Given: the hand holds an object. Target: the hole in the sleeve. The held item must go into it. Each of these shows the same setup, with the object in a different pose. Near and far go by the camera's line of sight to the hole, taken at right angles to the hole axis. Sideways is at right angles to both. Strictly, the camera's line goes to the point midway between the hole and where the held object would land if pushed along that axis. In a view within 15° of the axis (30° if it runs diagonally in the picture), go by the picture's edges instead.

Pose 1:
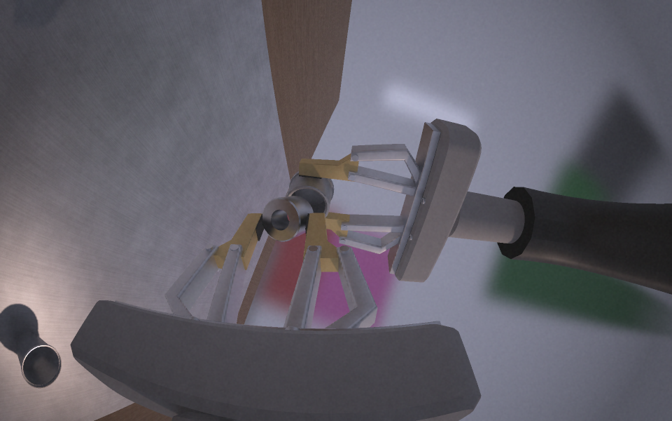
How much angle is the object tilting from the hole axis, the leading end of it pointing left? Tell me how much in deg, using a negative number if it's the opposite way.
-21

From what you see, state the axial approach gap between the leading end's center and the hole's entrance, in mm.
14.2 mm

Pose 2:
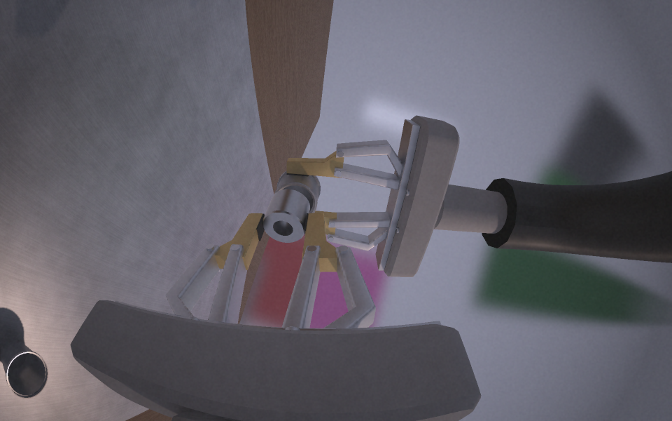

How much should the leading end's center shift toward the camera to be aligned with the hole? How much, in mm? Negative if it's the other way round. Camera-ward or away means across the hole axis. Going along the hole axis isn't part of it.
-7.2

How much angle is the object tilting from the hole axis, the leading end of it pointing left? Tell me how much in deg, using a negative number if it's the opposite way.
-2

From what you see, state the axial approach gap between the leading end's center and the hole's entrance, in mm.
17.6 mm

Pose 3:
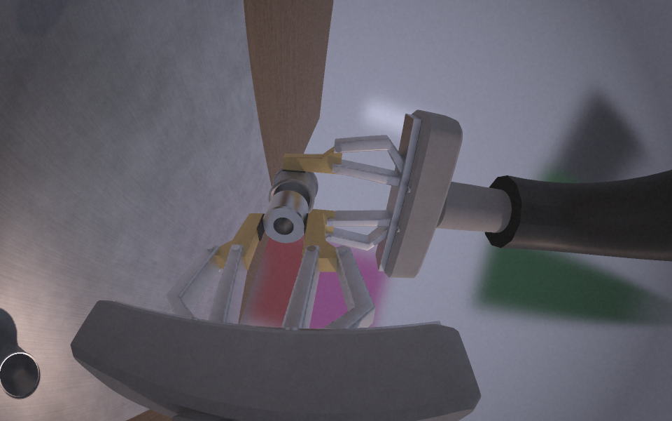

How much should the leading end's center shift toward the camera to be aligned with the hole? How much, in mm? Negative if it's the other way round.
0.0

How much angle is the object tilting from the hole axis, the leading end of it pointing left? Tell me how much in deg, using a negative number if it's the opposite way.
0

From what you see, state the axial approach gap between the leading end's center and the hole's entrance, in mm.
11.0 mm

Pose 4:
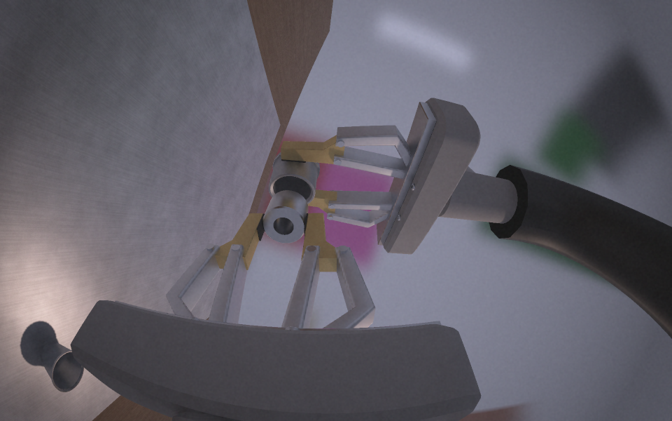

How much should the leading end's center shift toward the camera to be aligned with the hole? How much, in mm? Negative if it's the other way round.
2.4

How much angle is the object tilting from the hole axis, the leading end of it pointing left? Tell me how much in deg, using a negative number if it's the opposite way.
-3

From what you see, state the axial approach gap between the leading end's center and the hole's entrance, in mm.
12.9 mm

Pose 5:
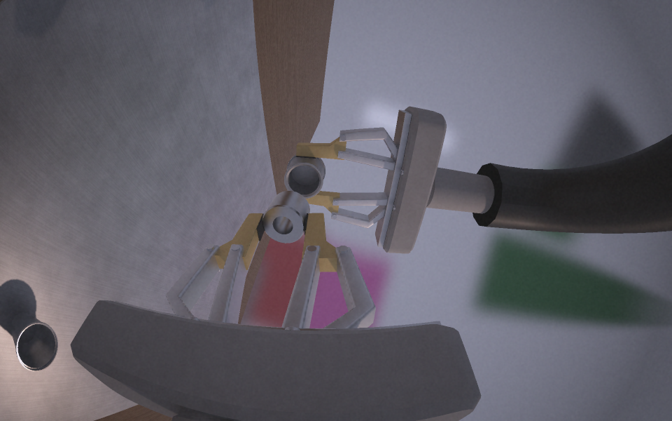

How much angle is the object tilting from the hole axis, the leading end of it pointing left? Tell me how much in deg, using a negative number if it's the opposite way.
-5

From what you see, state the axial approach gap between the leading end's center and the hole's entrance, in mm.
48.6 mm

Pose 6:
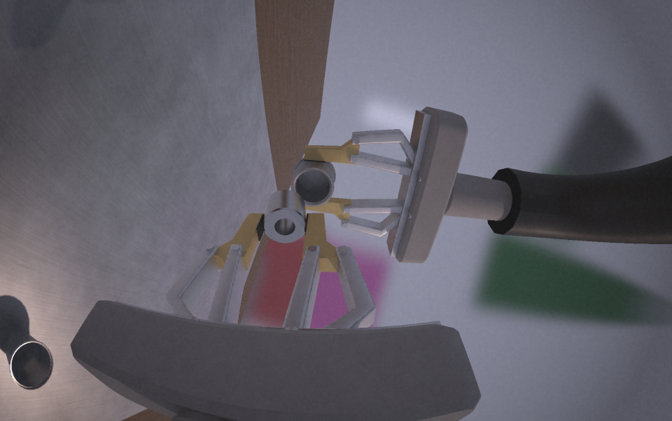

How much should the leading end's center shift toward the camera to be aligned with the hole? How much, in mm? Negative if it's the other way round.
4.9

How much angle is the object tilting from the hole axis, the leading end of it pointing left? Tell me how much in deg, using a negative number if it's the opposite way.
8

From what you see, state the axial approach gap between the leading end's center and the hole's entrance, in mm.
29.2 mm

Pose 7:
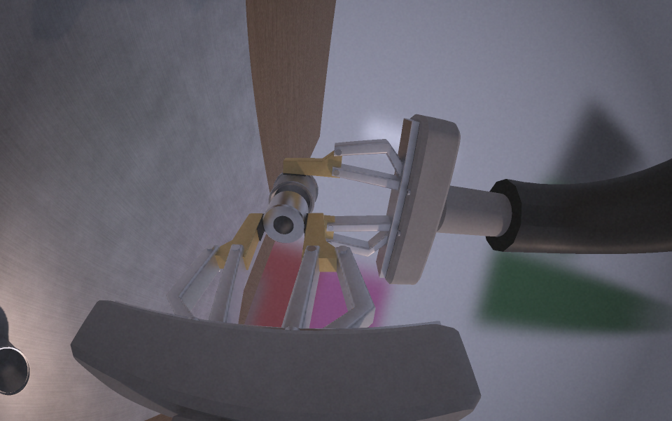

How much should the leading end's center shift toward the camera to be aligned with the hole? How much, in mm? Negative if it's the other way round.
0.0

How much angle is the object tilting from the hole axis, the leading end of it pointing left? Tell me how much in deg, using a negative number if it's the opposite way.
0

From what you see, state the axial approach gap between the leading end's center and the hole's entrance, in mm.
10.1 mm

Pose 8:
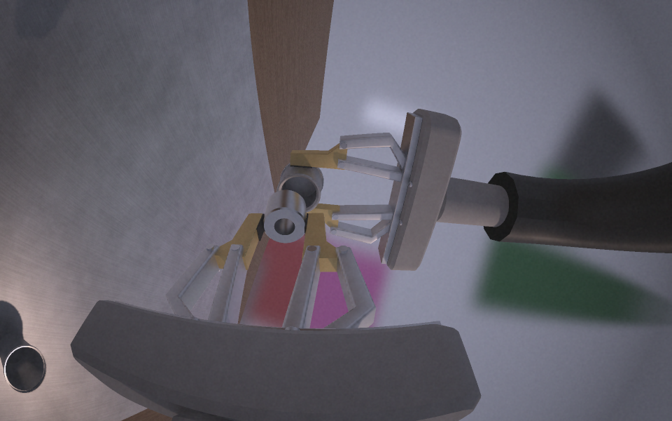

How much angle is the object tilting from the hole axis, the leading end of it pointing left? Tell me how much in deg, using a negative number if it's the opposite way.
6

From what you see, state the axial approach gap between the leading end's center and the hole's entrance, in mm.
20.9 mm
